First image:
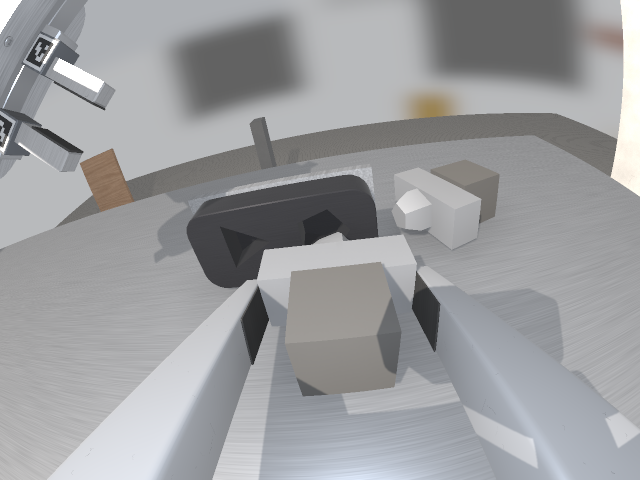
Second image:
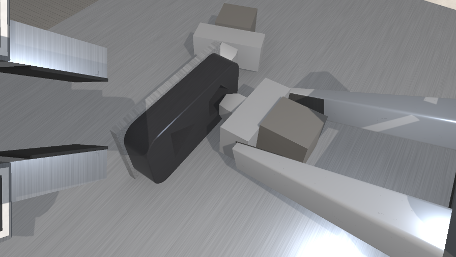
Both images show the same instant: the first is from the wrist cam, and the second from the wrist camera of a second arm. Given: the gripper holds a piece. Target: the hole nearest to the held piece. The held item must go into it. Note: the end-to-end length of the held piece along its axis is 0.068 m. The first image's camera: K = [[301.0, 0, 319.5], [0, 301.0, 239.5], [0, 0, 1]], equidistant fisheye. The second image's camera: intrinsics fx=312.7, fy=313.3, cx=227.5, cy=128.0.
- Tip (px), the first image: (334,246)
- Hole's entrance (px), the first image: (322,233)
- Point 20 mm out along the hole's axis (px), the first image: (323,259)
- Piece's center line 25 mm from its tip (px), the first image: (337,280)
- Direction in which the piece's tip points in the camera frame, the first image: [-0.02, -0.53, 0.85]
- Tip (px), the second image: (224,103)
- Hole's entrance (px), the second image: (218,99)
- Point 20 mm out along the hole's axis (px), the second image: (242,112)
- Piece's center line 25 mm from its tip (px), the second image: (254,118)
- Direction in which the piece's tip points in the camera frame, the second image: [-0.83, -0.44, 0.34]
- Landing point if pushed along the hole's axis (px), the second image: (221,102)
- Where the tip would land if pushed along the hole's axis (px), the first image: (334,243)
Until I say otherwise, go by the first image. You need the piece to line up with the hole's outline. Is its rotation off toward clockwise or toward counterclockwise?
It's off toward clockwise.
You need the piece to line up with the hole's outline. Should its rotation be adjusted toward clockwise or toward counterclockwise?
It should be adjusted toward counterclockwise.
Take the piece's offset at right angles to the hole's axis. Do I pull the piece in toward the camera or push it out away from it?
Pull it in toward the camera, 6.0 mm.
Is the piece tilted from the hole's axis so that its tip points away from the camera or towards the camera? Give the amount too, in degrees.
Away, 1°
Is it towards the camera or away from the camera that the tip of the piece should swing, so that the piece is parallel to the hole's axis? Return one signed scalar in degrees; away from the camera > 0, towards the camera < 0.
-1
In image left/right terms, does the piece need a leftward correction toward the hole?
Yes
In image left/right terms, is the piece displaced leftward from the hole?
No
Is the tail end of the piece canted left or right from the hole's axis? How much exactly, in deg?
Right, 1°
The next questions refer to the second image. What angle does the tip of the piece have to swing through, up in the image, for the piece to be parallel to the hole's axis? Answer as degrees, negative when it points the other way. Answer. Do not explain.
1
